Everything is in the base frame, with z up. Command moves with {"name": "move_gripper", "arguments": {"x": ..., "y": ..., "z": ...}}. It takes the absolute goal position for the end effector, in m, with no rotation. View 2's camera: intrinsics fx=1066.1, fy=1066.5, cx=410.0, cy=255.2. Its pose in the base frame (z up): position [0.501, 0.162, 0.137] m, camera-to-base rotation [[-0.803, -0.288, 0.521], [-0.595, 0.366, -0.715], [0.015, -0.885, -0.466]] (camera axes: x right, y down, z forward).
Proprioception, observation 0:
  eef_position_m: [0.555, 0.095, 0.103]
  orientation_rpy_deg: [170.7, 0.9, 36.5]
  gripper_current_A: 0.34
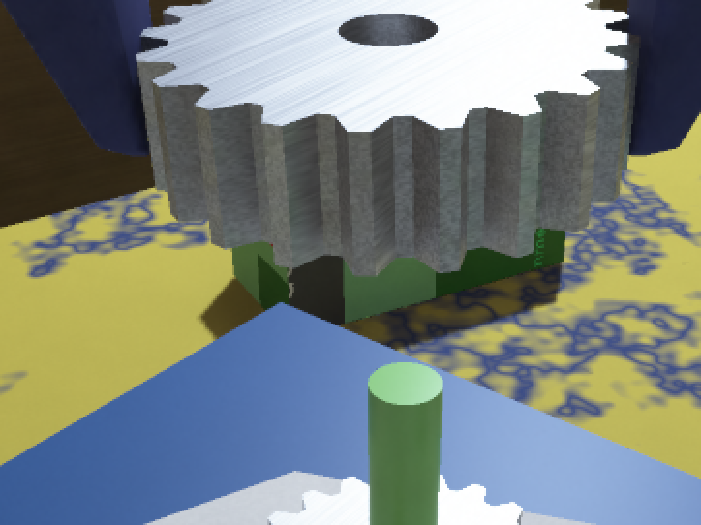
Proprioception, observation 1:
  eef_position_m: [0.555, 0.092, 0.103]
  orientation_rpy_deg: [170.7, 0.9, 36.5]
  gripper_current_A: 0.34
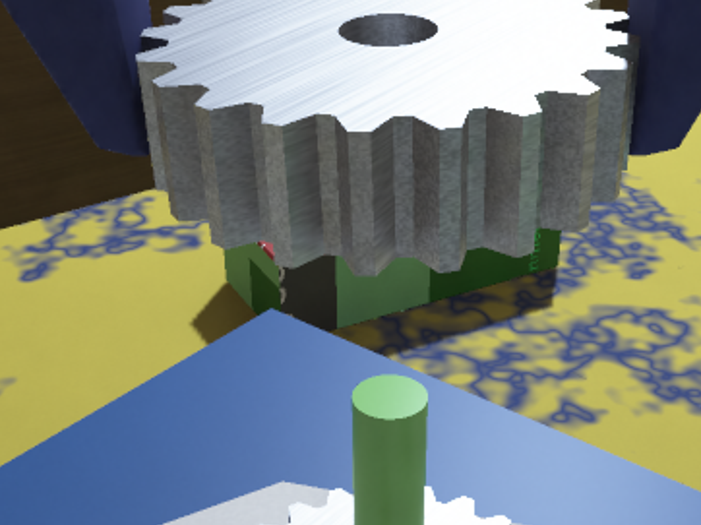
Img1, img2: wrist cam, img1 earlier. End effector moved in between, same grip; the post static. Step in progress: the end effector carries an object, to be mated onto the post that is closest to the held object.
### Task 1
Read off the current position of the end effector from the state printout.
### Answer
[0.555, 0.092, 0.103]
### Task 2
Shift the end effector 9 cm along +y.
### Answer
{"name": "move_gripper", "arguments": {"x": 0.555, "y": 0.182, "z": 0.103}}
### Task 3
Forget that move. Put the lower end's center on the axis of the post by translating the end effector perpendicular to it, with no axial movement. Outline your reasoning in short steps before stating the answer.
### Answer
Now at [0.555, 0.092, 0.103]
Move by [0.003, -0.004, 0.000]
x: 0.555 + 0.003 = 0.558
y: 0.092 - 0.004 = 0.088
z: 0.103 + 0.000 = 0.103
So: {"name": "move_gripper", "arguments": {"x": 0.558, "y": 0.088, "z": 0.103}}
